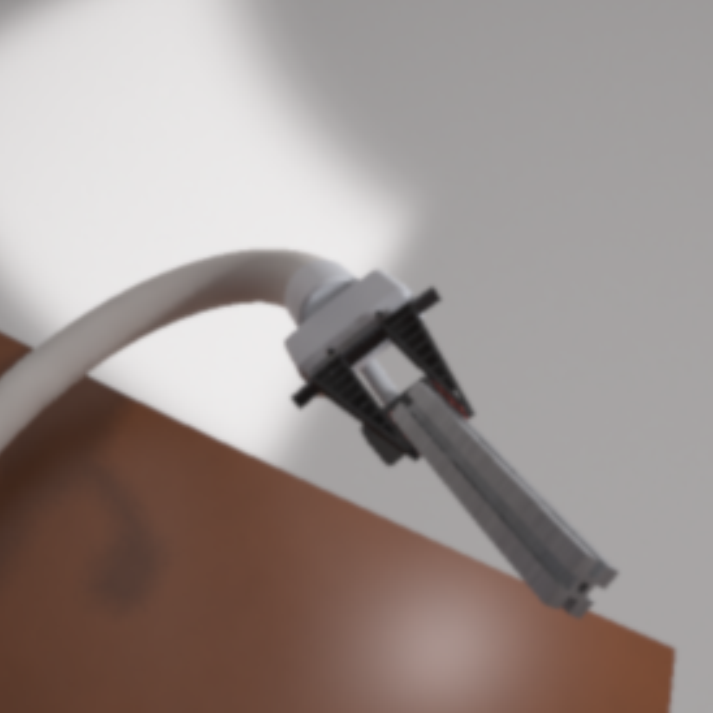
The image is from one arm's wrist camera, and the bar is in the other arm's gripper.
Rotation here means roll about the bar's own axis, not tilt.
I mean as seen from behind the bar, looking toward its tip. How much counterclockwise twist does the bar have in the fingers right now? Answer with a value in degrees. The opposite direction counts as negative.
-18
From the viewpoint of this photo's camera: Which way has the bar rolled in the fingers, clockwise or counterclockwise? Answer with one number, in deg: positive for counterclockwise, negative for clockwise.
+18
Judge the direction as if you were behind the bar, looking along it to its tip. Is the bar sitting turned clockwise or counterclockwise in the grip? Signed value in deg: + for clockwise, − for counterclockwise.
+18
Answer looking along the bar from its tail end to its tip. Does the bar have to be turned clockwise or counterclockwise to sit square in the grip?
Counterclockwise
